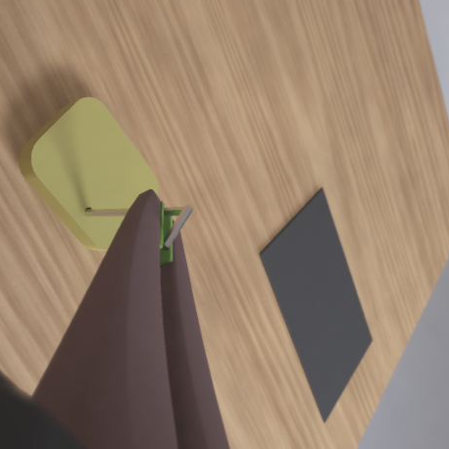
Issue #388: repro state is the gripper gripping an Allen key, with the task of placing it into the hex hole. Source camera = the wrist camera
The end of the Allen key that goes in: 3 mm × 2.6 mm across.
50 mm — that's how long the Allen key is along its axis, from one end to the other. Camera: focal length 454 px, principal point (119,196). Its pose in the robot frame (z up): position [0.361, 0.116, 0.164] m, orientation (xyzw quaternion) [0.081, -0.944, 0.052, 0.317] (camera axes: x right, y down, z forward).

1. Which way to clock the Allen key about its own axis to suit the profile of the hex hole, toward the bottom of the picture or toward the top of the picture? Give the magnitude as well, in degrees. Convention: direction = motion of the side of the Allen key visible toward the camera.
Hard to tell from this view: probably between 20° up and 18° down. I'd look again from closer, or from another side.
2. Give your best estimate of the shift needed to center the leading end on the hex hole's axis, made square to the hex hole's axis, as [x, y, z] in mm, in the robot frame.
[-0.9, -1.3, 0.0]
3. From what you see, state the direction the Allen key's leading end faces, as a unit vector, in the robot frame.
[0.17, 0.02, -0.99]
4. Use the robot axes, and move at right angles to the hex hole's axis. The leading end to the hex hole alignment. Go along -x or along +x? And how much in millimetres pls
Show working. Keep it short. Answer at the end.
Move toward the bottom of the picture ≈ -1.1 mm, along [-0.20, 0.98, 0.00]
Move to the far side ≈ 1.2 mm, along [-0.98, -0.20, 0.00]
x: -1.1 × -0.2 + 1.2 × -0.98 = -1.0 mm
Final answer: -x, 1.0 mm
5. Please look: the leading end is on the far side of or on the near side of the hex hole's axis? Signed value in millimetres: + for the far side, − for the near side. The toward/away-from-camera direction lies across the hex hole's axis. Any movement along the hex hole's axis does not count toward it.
-1.2
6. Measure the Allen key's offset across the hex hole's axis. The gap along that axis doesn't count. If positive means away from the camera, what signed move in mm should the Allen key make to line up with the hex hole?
+1.2 mm
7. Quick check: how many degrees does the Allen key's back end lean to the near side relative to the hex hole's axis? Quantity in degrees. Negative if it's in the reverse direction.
-10
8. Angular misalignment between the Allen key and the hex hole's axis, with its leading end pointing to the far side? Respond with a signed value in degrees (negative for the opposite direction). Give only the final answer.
-10
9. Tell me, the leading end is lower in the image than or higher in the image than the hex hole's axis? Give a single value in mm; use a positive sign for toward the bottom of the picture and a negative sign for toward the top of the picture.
1.1
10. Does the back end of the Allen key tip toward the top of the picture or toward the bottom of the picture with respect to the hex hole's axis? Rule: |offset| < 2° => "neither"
neither
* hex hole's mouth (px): (88,210)
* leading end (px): (86,213)
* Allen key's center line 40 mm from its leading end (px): (167,211)
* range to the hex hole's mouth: 18.4 cm
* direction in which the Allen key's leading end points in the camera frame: [-0.73, 0.04, 0.68]
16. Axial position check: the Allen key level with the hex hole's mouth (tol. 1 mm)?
yes
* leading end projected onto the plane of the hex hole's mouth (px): (86,213)
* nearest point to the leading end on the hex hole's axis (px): (89,210)
